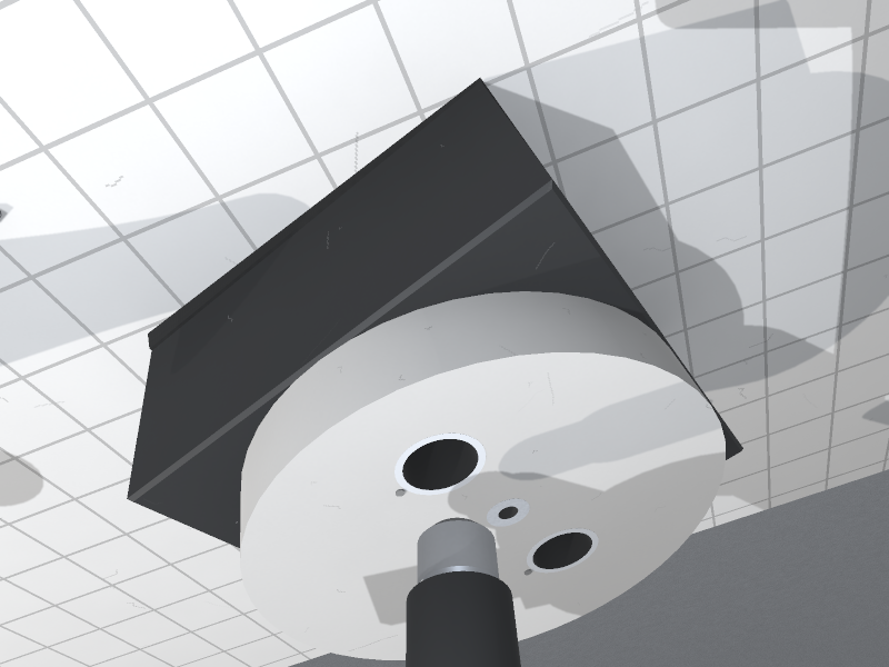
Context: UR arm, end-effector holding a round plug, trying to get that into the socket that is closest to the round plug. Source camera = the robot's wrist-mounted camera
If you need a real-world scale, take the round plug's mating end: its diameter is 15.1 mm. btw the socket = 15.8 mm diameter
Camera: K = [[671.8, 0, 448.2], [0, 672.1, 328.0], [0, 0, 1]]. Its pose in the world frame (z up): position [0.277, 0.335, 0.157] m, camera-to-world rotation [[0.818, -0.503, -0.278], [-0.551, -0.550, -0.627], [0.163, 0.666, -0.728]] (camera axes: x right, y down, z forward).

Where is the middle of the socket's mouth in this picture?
(440, 465)

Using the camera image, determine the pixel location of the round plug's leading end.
(455, 534)

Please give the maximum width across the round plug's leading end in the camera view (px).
54 px

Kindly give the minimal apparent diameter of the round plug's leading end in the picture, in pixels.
32 px

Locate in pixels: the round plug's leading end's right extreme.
(482, 530)

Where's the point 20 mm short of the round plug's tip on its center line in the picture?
(461, 633)

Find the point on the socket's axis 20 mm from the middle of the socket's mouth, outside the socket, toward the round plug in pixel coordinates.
(464, 551)

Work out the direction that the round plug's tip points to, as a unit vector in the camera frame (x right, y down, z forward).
[-0.04, -0.62, 0.78]

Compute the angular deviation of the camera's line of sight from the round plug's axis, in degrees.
55.4 degrees

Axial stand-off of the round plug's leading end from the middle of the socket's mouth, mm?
12 mm

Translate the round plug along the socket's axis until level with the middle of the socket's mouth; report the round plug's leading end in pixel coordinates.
(442, 486)

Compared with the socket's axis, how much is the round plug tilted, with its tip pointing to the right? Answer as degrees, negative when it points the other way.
10.0

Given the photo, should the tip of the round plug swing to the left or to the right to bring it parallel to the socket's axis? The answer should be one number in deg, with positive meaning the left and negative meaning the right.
10.0

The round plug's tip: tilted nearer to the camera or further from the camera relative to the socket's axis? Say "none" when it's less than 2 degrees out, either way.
further

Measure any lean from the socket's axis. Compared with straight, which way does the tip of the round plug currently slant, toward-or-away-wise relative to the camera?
Away from the camera

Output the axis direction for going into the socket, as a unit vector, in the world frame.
[-0.07, 0.00, -1.00]

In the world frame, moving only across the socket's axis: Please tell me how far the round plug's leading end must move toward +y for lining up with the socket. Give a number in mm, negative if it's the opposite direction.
6

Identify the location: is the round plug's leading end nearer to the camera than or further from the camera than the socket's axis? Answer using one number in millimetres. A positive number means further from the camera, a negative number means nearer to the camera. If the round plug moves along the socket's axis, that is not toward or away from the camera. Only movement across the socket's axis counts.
7

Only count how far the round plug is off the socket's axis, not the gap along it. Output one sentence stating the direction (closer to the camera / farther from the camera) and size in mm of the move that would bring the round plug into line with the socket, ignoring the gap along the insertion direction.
Move it 7 mm closer to the camera.

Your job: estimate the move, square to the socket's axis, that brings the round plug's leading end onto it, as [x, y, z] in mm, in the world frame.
[3.7, 6.0, -0.3]
